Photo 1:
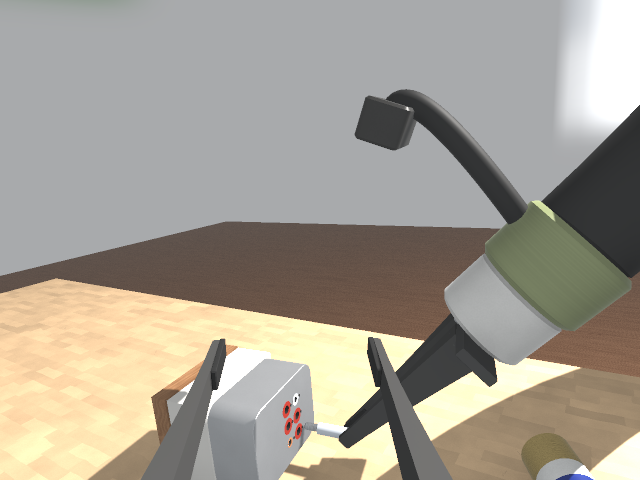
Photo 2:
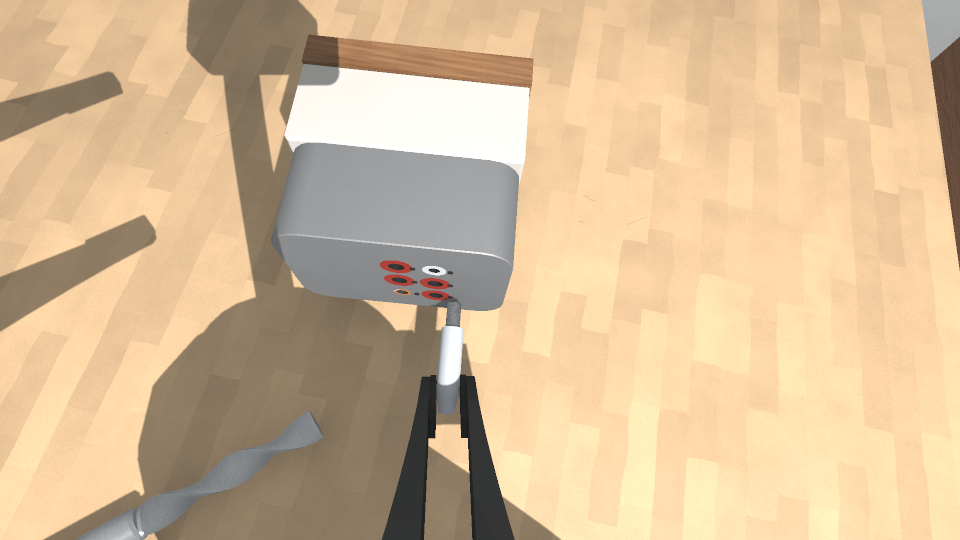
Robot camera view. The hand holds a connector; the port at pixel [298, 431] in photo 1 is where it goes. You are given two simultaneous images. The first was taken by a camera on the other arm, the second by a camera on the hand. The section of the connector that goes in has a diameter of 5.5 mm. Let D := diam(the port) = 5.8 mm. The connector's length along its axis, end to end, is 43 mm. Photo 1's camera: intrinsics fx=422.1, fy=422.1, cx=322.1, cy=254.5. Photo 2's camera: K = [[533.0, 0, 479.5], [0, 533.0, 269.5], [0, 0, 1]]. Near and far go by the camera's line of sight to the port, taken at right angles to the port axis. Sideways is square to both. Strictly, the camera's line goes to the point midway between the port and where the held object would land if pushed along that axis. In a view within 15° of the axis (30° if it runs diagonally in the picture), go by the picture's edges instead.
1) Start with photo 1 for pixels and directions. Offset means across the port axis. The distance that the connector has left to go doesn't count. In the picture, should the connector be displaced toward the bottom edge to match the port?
Yes
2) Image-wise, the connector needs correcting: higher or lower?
Lower
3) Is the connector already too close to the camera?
No
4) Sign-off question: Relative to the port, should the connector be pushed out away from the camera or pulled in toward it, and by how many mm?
In toward the camera, 5.8 mm
